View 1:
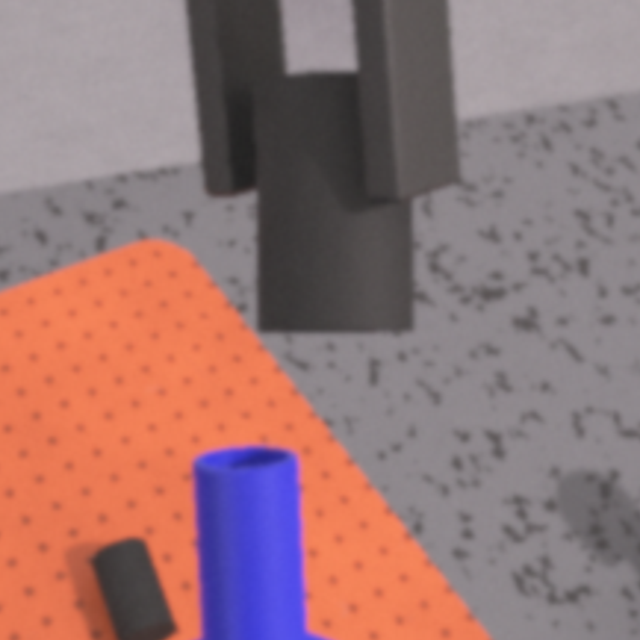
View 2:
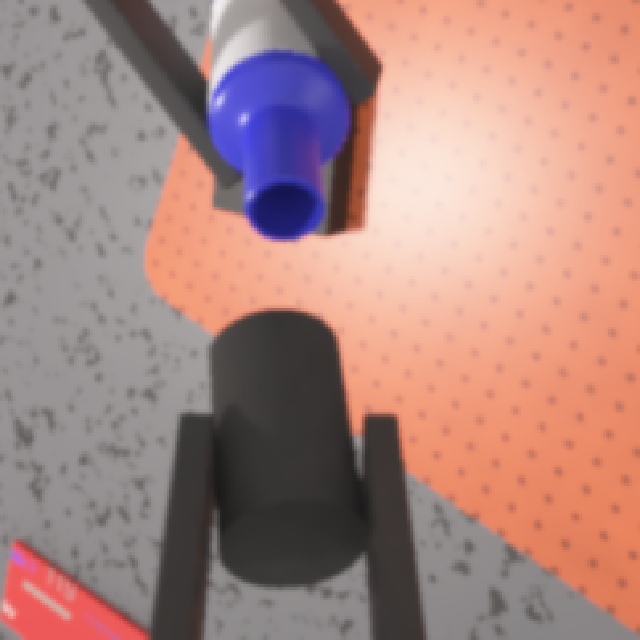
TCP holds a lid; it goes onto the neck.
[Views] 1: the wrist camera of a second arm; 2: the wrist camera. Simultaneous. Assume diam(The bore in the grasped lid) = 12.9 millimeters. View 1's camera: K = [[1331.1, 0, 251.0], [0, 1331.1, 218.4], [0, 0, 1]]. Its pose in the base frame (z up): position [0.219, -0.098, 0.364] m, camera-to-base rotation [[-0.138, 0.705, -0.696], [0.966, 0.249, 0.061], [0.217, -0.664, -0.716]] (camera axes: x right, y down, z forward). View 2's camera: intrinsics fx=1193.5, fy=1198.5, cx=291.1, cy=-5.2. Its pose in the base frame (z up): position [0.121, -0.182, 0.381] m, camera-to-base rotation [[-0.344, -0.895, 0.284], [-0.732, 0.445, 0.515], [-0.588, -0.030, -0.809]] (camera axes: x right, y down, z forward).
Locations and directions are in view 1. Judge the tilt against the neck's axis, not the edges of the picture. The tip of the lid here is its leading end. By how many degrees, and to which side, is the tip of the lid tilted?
3° to the left

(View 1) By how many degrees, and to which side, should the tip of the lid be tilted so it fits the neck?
3° to the right

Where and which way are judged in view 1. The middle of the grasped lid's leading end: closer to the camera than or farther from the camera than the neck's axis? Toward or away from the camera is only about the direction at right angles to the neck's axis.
farther

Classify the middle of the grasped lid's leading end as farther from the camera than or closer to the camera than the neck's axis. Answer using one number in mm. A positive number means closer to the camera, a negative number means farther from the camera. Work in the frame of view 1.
-10.6

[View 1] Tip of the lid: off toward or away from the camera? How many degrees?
Toward, 8°
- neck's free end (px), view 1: [244, 457]
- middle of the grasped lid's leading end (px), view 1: [335, 332]
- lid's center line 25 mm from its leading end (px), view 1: [333, 108]
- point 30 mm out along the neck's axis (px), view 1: [229, 167]
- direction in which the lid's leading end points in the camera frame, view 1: [0.00, 1.00, -0.09]
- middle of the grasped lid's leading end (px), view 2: [274, 351]
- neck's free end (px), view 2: [285, 210]
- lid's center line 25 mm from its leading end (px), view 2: [291, 524]
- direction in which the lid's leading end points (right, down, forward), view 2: [-0.09, -0.56, 0.83]
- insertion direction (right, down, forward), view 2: [-0.04, -0.43, 0.90]
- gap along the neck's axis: 11.0 mm
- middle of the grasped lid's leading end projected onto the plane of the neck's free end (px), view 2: [271, 296]
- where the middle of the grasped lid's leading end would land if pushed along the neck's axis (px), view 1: [340, 430]

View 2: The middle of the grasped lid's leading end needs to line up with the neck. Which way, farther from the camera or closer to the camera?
closer

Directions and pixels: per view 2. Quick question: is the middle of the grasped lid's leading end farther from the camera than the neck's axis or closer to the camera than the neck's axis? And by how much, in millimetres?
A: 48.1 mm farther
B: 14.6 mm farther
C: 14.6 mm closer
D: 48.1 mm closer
B
